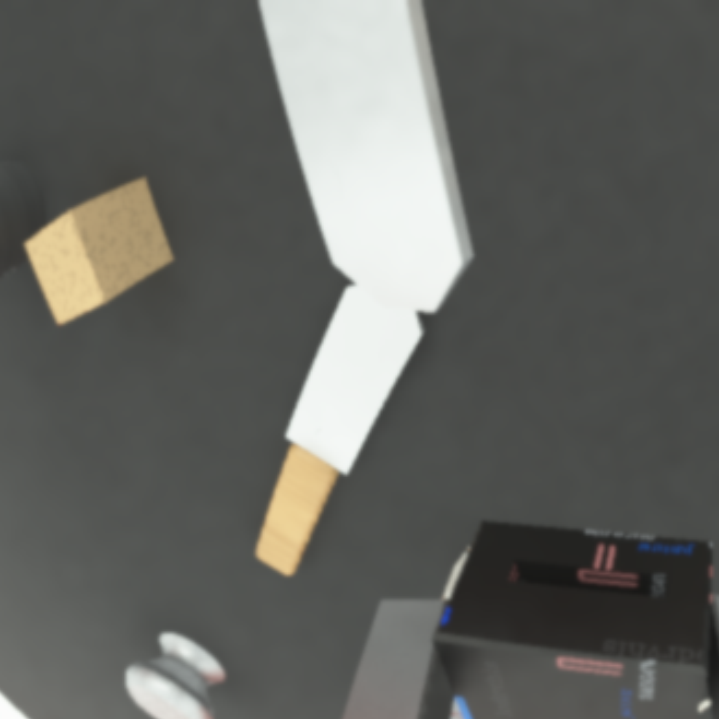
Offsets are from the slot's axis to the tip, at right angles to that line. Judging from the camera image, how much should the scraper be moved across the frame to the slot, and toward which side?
22.3 mm toward the right

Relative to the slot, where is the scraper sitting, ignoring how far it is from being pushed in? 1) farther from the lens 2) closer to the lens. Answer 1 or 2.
1

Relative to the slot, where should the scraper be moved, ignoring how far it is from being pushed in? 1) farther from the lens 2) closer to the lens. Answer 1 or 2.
2

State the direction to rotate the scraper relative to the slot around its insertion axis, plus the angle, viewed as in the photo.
counterclockwise, 18°

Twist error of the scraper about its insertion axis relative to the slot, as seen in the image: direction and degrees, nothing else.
clockwise 18°

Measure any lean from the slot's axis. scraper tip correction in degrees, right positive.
-5

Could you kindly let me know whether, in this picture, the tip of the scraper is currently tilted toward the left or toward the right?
The tip is tilted toward the right.

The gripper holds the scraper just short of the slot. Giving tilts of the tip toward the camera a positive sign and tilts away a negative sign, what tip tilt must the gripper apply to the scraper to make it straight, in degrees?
+3°

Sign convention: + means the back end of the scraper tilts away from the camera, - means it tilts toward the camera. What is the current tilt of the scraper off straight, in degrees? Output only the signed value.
-3

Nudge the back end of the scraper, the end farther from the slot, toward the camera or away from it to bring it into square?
Away from it
